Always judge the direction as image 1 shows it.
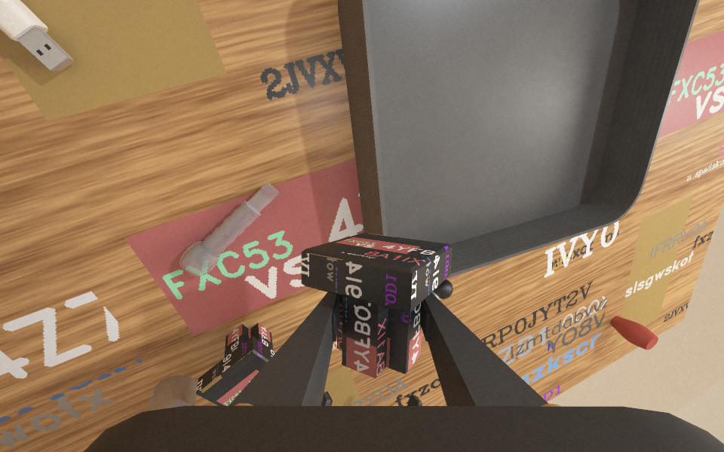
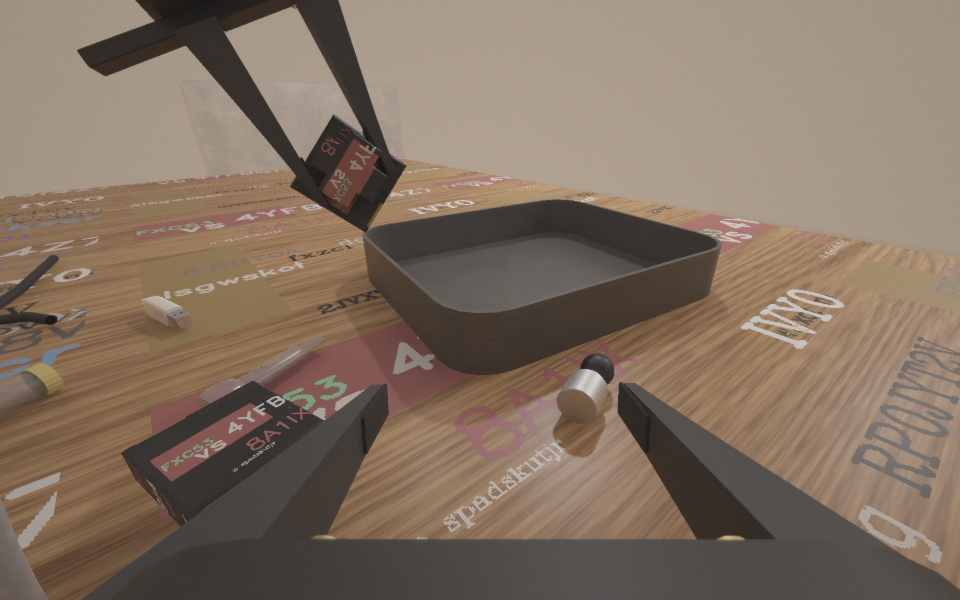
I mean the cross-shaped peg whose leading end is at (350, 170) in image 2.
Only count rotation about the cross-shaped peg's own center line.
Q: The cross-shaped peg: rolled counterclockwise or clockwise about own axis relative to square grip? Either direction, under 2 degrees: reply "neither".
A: Clockwise

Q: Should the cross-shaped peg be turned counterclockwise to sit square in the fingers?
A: Yes
